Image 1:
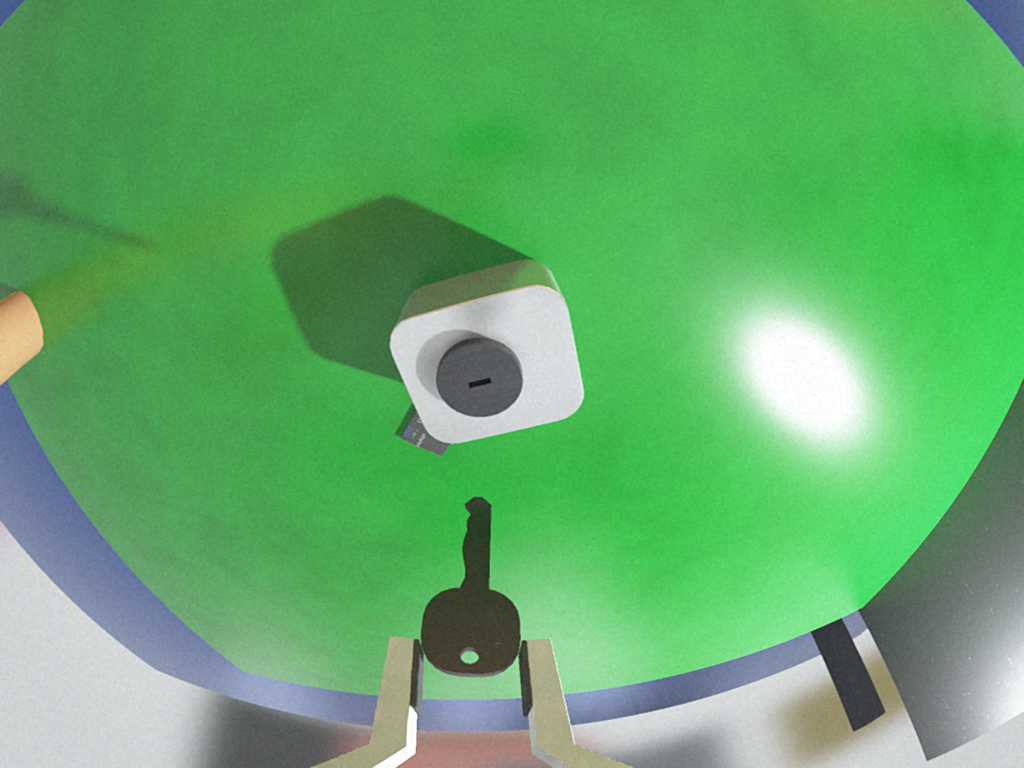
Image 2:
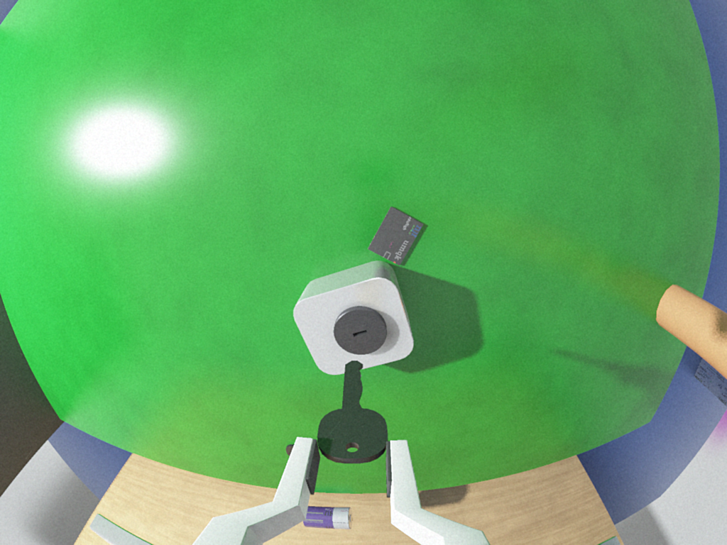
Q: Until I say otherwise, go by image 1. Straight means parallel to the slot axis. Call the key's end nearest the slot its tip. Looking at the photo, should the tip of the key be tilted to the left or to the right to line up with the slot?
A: To the left.

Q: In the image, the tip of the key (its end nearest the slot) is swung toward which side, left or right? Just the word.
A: right

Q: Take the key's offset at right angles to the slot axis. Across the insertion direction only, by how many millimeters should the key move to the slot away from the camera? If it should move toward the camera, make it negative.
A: -12 mm

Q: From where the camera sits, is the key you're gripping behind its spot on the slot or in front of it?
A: Behind

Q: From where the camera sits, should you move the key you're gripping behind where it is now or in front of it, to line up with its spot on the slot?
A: In front

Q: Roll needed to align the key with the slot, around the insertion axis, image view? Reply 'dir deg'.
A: ccw 17

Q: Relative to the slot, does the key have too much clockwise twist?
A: Yes.

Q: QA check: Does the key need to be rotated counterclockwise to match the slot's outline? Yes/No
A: Yes
